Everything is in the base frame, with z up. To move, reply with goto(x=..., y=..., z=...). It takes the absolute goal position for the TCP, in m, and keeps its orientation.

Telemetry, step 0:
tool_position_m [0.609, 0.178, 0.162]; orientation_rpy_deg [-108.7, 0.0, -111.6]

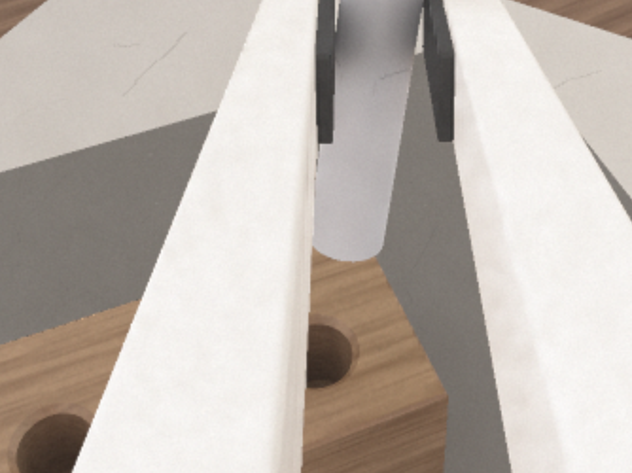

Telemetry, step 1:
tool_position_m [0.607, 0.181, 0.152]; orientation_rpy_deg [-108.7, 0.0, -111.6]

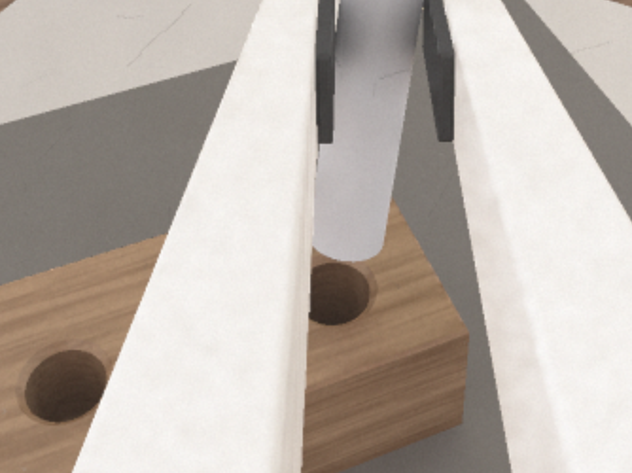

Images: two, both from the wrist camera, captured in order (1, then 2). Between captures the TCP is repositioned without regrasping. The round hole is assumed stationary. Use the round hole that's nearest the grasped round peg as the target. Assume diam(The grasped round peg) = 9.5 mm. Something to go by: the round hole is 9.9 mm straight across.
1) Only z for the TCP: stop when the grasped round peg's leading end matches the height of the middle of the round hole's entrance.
goto(x=0.607, y=0.181, z=0.142)

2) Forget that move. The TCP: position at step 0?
[0.609, 0.178, 0.162]

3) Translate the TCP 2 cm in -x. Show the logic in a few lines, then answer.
Now at [0.607, 0.181, 0.152]
Move by [-0.020, 0.000, 0.000]
x: 0.607 - 0.020 = 0.587
y: 0.181 + 0.000 = 0.181
z: 0.152 + 0.000 = 0.152
Final answer: goto(x=0.587, y=0.181, z=0.152)
